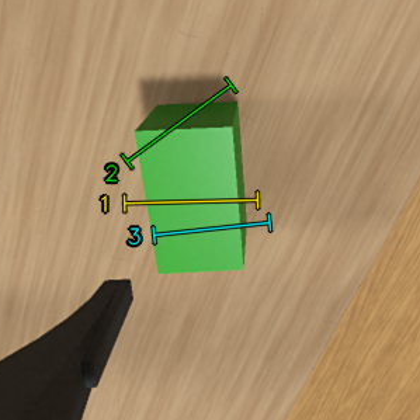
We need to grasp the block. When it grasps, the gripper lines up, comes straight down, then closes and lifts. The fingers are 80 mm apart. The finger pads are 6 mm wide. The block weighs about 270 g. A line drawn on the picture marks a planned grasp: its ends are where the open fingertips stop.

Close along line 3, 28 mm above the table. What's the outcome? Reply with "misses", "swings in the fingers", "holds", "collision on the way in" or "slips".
holds
